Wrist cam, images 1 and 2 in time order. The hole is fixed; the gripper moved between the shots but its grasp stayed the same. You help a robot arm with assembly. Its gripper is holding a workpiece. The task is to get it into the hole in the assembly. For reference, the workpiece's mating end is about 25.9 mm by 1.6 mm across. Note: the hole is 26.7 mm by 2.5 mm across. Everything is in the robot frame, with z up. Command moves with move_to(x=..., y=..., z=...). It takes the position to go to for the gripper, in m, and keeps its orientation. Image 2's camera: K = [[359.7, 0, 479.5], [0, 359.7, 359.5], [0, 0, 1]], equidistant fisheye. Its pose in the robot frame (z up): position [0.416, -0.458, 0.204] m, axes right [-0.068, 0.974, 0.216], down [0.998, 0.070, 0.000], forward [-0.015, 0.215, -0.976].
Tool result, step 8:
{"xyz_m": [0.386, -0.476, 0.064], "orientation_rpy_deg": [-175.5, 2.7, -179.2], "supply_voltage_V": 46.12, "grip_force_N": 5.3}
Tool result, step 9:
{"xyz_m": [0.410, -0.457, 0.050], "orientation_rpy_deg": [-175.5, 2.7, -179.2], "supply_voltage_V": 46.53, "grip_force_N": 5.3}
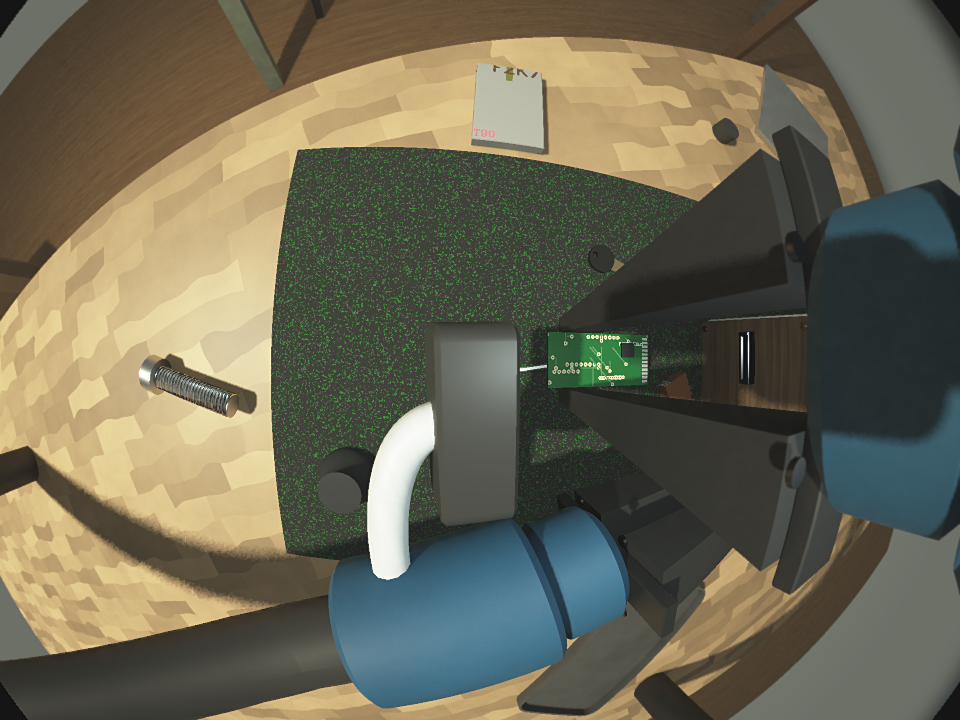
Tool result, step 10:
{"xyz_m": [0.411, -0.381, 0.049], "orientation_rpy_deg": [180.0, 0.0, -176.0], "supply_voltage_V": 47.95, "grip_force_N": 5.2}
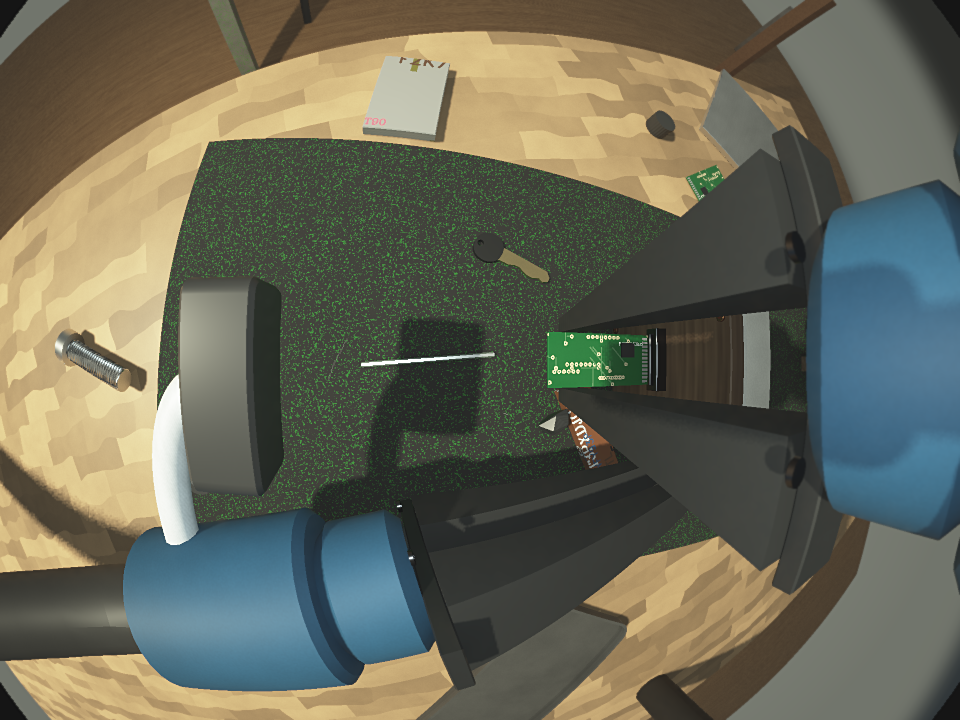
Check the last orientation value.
[180.0, 0.0, -176.0]
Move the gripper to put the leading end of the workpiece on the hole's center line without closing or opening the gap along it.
move_to(x=0.411, y=-0.381, z=0.049)
